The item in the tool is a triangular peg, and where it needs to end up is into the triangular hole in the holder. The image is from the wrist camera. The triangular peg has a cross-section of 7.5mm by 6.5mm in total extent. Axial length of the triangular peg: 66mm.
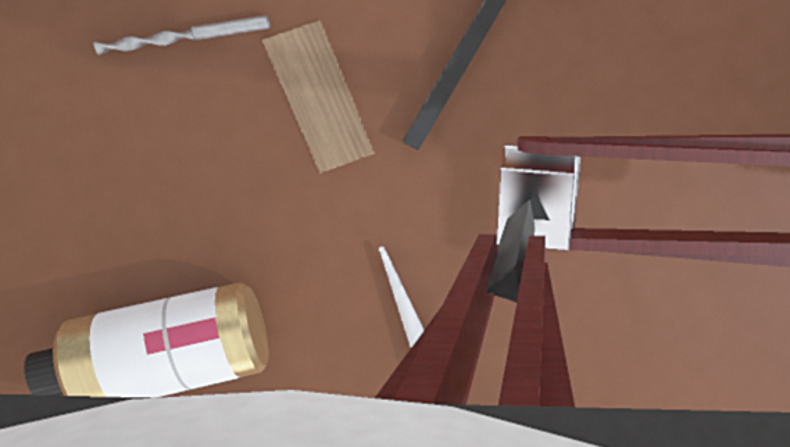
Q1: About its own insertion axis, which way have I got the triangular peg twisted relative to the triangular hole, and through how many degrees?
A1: Clockwise, through 15.3 degrees.

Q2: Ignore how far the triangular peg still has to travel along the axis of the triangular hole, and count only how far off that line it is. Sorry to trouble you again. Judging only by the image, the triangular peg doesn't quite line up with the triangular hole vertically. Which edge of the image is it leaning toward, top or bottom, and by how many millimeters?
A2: Bottom, 1.1 mm

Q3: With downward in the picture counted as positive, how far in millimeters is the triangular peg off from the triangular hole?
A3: +1.1 mm

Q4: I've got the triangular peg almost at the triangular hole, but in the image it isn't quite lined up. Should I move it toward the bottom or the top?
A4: top

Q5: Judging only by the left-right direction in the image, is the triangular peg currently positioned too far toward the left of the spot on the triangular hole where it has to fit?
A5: Yes

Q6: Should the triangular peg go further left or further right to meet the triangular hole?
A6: right

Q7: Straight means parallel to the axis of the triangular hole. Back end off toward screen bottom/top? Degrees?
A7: Toward screen top, 1.8°

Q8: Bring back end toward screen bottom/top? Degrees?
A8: Toward screen bottom, 1.8°
